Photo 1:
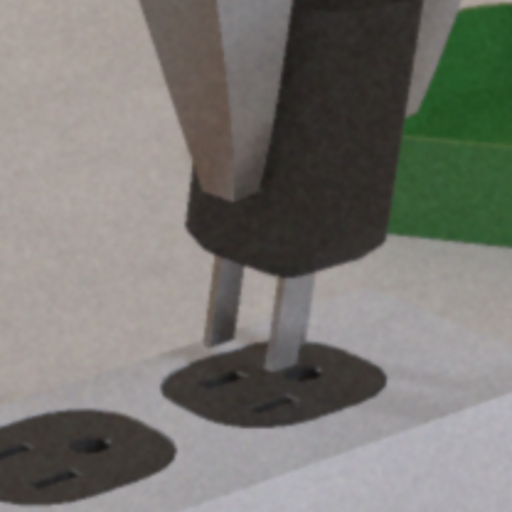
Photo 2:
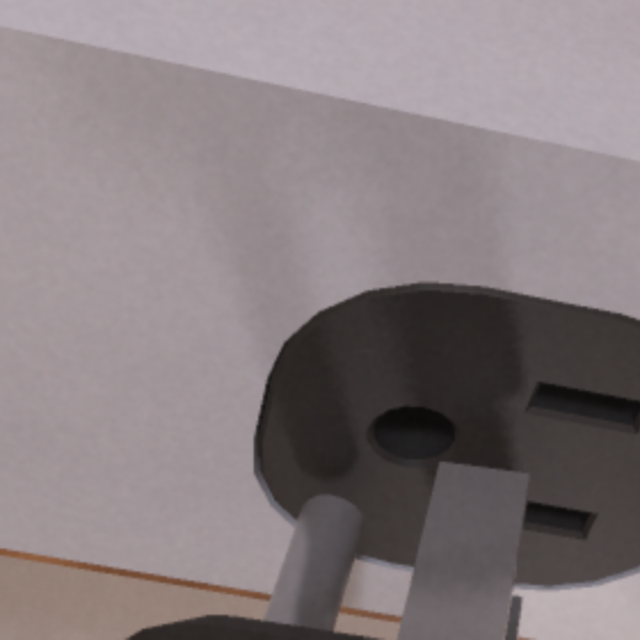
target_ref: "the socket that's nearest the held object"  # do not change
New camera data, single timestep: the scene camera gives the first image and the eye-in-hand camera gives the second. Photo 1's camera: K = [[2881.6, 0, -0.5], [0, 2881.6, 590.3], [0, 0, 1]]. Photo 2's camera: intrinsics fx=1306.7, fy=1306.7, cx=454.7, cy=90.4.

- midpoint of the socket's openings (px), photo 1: (273,382)
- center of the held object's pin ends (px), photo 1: (268,349)
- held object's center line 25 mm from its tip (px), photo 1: (290,201)
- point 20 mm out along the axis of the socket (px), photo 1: (270,264)
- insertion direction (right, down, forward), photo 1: [0.07, 0.89, 0.45]
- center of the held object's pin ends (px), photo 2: (413,524)
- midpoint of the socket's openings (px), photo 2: (493,452)
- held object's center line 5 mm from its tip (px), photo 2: (399,580)
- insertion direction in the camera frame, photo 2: [0.04, -0.58, 0.81]
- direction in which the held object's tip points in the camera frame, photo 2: [0.17, -0.49, 0.85]
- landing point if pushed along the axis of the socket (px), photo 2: (415,496)
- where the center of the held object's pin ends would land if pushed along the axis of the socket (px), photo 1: (269,363)
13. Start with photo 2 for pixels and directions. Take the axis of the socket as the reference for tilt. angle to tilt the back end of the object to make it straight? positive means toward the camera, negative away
-5.4°
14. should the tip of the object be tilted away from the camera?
no
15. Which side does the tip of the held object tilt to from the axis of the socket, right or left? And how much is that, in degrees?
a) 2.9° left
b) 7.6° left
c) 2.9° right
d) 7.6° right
d
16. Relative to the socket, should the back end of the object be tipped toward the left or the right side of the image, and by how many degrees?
Toward the right side, 7.6 degrees
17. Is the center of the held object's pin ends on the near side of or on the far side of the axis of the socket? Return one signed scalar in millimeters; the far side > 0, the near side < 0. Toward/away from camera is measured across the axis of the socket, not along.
5.5
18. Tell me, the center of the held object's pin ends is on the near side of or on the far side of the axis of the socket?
far side
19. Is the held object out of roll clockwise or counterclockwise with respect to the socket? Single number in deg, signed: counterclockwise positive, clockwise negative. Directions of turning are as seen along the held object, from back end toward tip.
13.1
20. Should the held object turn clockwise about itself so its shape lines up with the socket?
yes
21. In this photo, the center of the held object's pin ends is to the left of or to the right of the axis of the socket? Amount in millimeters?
left, 5.6 mm
